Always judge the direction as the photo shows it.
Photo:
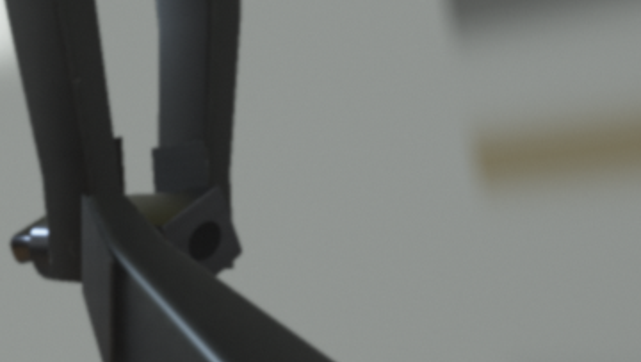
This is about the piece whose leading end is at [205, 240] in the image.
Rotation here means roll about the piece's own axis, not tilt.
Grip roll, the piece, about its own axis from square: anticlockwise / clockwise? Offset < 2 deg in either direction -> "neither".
anticlockwise

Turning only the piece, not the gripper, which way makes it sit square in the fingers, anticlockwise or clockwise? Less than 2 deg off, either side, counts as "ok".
clockwise
